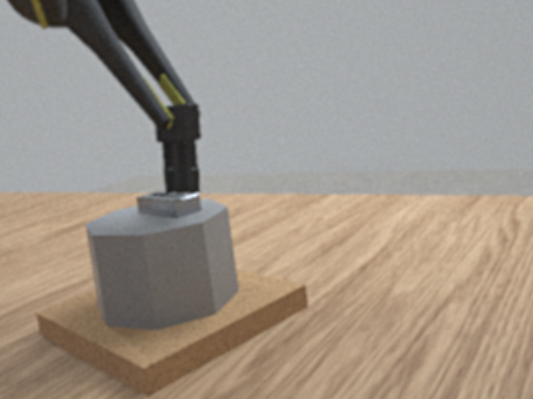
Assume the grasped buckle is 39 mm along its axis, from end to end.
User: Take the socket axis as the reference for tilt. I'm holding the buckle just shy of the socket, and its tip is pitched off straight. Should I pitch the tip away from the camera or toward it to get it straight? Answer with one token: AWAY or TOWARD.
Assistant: AWAY
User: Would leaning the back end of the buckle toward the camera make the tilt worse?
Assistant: No
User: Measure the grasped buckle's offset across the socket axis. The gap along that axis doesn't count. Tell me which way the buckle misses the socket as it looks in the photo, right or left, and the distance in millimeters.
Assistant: Right, 7.2 millimeters
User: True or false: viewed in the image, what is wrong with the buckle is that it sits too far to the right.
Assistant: True
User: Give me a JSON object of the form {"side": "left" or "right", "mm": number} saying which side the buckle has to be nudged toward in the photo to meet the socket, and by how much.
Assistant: {"side": "left", "mm": 7.2}
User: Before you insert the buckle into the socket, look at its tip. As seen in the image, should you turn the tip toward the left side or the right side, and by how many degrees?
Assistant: The right side, 3 degrees
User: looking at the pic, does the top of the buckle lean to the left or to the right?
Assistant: right
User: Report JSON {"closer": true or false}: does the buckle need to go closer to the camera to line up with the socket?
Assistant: {"closer": false}
